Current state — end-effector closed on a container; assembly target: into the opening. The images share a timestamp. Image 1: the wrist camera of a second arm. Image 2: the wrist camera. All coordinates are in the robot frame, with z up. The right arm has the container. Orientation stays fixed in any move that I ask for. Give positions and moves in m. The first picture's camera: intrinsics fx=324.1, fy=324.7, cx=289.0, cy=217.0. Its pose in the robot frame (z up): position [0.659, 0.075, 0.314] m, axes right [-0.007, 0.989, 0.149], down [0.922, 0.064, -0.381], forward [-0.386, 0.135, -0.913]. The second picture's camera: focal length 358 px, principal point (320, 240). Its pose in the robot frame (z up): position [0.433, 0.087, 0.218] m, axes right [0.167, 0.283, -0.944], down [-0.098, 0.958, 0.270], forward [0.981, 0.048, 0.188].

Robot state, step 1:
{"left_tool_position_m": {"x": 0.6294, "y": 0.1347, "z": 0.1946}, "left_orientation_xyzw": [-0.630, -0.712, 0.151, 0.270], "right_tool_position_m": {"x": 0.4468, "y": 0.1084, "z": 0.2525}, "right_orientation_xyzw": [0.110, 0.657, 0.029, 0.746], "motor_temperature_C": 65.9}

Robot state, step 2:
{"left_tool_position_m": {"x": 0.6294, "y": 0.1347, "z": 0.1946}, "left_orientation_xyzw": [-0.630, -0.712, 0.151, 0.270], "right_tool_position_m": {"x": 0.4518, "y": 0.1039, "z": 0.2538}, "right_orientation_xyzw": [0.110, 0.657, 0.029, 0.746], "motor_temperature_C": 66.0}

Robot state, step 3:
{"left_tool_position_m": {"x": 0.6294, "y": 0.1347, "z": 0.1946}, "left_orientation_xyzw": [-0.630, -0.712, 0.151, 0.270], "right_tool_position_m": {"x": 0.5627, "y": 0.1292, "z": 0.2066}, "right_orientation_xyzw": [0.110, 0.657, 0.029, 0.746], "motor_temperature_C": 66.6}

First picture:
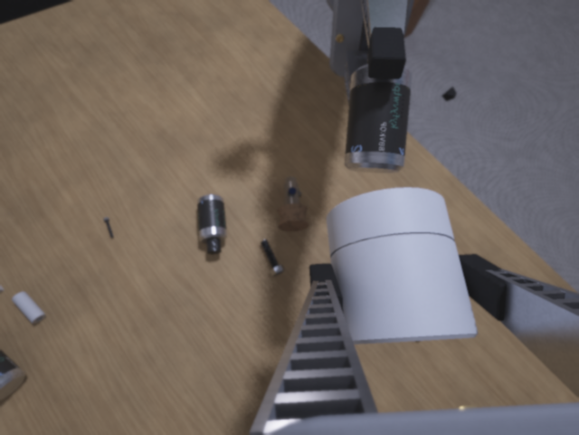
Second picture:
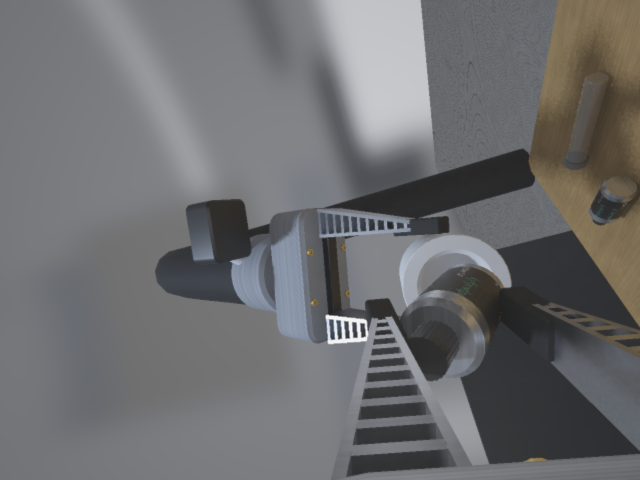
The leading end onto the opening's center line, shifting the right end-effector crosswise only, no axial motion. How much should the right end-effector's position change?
{"x": 0.0000, "y": 0.0001, "z": 0.0022}
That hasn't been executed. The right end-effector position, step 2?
{"x": 0.4518, "y": 0.1039, "z": 0.2538}
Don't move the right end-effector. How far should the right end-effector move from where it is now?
{"x": 0.0000, "y": 0.0000, "z": 0.0000}
